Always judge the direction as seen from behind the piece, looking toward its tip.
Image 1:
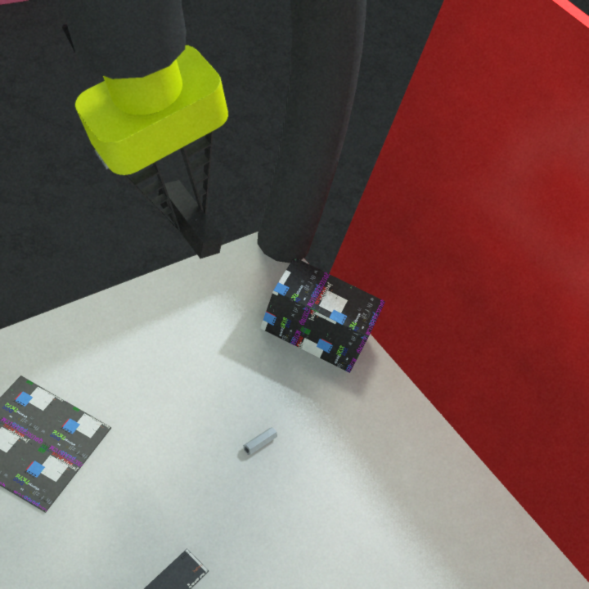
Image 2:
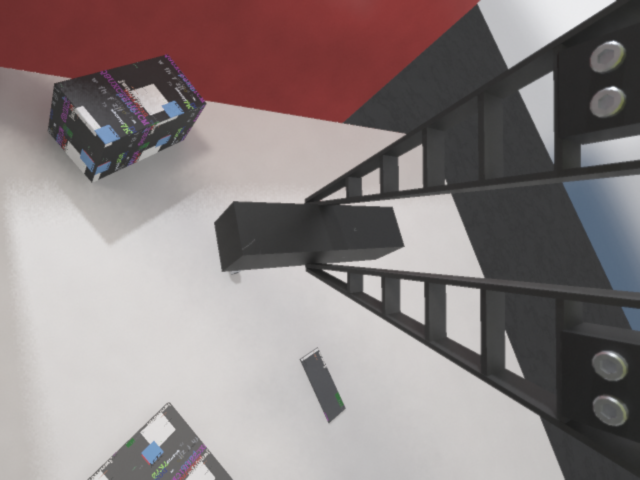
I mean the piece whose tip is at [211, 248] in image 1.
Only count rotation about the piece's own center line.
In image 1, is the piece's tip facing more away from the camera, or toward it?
Toward

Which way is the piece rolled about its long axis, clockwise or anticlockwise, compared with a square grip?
Anticlockwise

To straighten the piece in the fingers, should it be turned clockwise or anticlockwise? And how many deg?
Clockwise, 20.6 degrees
